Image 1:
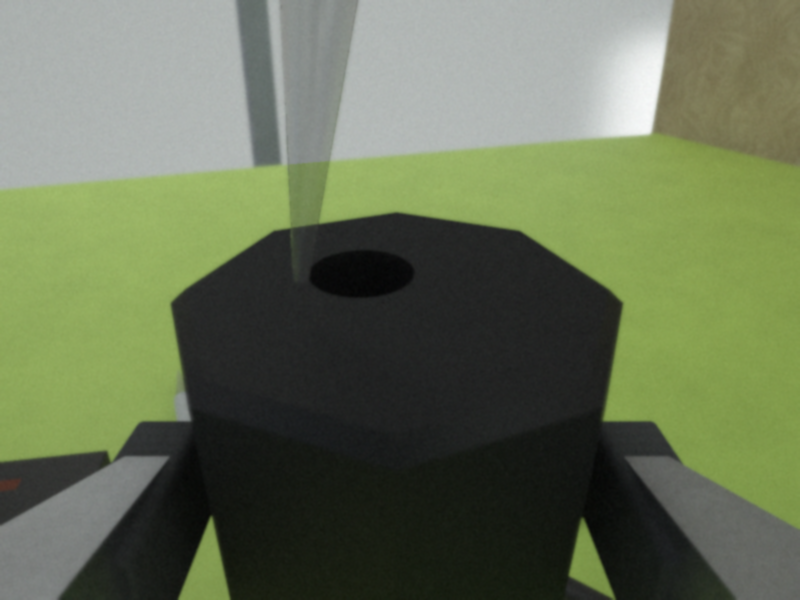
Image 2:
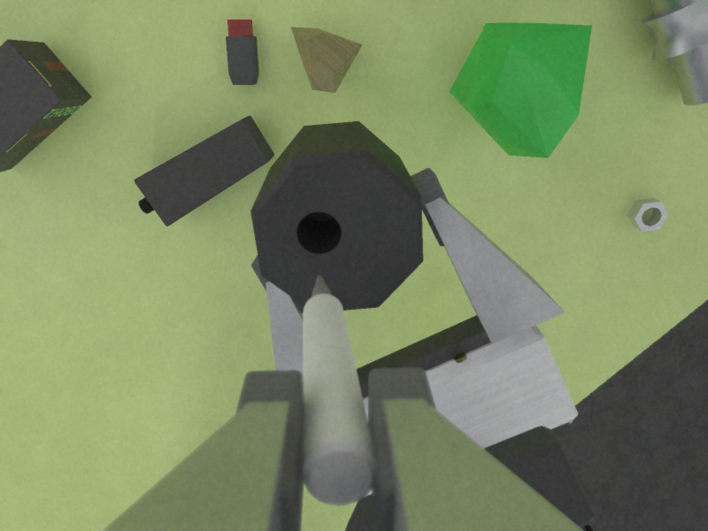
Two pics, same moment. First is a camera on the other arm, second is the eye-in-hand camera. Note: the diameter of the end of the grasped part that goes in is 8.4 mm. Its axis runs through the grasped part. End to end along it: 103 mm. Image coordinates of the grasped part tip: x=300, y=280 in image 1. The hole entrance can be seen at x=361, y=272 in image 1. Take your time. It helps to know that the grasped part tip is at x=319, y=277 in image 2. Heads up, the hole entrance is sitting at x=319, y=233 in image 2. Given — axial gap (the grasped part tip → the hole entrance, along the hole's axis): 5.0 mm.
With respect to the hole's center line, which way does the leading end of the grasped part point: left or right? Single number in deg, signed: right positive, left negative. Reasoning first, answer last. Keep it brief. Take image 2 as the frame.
Leading end at x=319, y=277
50 mm back along its center line: x=325, y=335
If it were straight, that would be at x=315, y=365
The difference has a component of 8.6 px right
At about 4.2 px/mm, that's 8.6 / 4.2 = 2.0 mm
Its tail end leans asin(2.0 / 50) = 2° that way, so its leading end points left
=> -2
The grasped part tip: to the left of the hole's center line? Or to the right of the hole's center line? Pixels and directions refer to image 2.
Right
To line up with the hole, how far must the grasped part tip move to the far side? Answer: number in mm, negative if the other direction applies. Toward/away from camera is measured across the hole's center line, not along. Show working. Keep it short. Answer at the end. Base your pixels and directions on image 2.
Image 2: leading end at x=319, y=277, hole at x=319, y=233
Image 1: leading end at x=300, y=280, hole at x=361, y=272
Let g be the gap along the axis, d the offset away from image 2's camera, and s the offset to the right in image 2
s ≈ 0.9 mm
In image 2 it looks 14.5 mm out along the axis: 0.35 g + 0.94 d - 0.01 s = 14.5
In image 1 it looks -0.8 mm out along the axis: 0.89 g - 0.37 d - 0.26 s = -0.8
Solving: g = 5.0 mm, d = 13.6 mm
=> -13.6
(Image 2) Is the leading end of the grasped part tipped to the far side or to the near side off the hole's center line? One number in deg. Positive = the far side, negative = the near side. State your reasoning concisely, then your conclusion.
Leading end at x=319, y=277
50 mm back along its center line: x=325, y=335
If it were straight, that would be at x=315, y=365
The difference has a component of 29.1 px to the near side
At about 3.58 px/mm, that's 29.1 / 3.58 = 8.1 mm
Its tail end leans asin(8.1 / 50) = 9° that way, so its leading end points to the far side
=> 9
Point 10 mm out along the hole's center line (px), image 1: x=359, y=203
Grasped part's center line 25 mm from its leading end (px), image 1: x=315, y=48
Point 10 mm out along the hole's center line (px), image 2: x=318, y=244
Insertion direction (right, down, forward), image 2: [-0.03, -0.40, 0.92]
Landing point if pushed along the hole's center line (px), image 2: x=319, y=271
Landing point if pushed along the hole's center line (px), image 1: x=304, y=317
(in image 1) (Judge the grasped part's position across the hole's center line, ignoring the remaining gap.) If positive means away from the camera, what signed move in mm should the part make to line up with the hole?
+11.3 mm
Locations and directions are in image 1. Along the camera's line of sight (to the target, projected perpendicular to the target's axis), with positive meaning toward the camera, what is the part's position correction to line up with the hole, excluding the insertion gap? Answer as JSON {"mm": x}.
{"mm": -11.3}
